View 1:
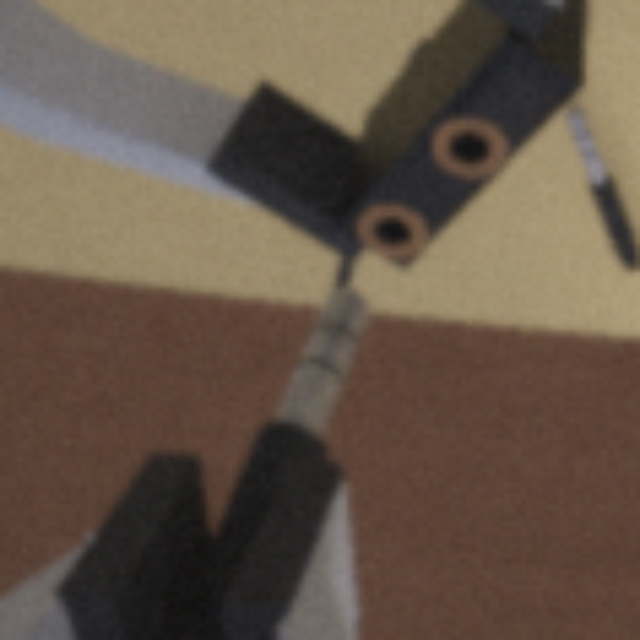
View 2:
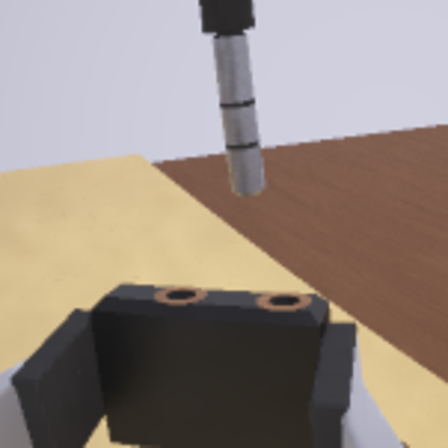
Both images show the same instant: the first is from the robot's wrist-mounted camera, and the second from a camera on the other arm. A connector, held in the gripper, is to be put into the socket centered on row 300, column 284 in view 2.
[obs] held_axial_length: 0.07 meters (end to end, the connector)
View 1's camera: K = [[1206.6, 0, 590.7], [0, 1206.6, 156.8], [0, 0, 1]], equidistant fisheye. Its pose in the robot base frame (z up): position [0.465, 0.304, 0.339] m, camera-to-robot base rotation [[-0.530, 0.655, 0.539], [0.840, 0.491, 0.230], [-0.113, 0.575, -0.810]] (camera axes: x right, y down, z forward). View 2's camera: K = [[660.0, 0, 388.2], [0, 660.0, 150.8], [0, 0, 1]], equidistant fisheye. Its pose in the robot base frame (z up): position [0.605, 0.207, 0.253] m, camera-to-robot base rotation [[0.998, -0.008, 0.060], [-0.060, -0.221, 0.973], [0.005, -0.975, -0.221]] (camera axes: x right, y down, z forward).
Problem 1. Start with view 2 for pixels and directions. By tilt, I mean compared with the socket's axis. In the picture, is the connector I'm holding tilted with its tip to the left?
No

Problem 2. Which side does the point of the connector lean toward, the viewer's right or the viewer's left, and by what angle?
The viewer's right, 6°

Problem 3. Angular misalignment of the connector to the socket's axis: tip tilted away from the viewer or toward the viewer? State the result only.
away

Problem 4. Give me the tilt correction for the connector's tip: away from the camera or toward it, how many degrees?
Toward the camera, 7°

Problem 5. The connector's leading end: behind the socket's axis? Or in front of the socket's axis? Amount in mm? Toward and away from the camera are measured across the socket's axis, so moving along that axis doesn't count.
in front, 5.0 mm

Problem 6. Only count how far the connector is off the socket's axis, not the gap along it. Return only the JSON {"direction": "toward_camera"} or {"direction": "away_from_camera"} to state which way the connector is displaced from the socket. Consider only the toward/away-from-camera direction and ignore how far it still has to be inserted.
{"direction": "toward_camera"}

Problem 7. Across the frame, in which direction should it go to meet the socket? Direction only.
right

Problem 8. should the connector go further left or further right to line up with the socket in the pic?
further right
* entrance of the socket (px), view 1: (392, 232)
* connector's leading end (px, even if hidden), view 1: (349, 301)
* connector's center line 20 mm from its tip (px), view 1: (312, 394)
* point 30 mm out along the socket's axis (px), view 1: (362, 374)
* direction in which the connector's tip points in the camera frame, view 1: [0.08, -0.51, 0.86]
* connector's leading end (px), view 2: (249, 193)
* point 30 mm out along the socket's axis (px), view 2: (280, 151)
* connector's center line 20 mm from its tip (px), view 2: (235, 86)
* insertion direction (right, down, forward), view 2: [-0.01, 0.99, 0.12]
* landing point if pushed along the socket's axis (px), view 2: (254, 310)
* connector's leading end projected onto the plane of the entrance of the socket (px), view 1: (374, 196)

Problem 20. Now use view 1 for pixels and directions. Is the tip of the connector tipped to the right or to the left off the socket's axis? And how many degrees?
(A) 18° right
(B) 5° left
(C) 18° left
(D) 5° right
D

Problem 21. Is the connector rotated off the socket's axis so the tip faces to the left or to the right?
right
